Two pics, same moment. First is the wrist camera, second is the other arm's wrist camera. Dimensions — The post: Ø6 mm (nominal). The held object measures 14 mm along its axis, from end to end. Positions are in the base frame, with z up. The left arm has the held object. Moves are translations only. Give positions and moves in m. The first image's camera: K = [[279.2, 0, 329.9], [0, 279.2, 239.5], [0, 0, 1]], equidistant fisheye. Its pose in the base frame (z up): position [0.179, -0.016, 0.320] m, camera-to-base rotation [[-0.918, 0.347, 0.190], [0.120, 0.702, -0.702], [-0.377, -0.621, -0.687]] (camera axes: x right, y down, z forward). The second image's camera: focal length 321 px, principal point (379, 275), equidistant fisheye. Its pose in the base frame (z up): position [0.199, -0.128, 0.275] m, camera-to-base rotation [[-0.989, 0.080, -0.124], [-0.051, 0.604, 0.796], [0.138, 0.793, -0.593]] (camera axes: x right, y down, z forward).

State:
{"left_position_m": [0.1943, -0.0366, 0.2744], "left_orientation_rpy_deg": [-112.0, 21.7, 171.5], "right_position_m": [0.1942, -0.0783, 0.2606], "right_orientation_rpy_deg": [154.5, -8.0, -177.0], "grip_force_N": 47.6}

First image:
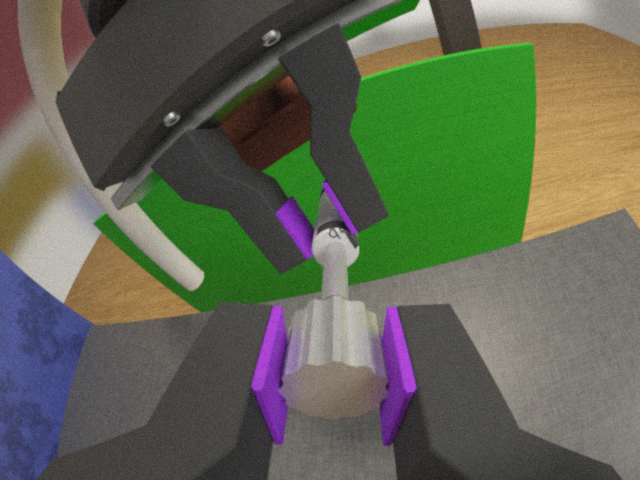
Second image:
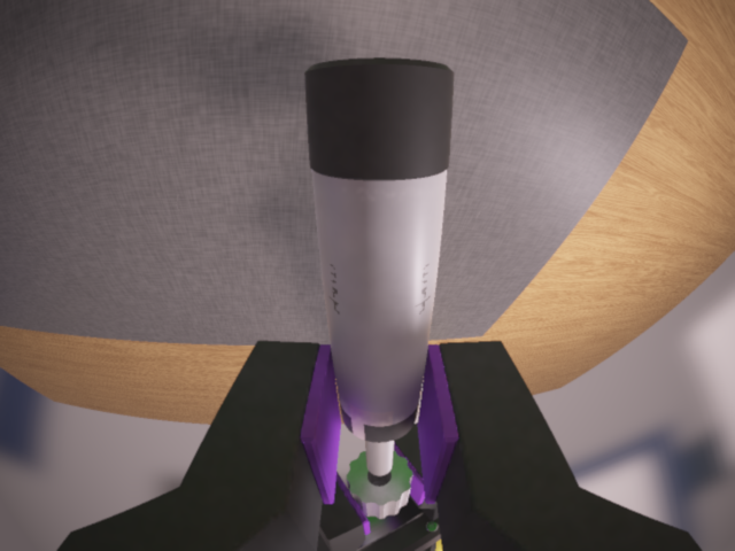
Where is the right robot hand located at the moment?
[0.1942, -0.0783, 0.2606]
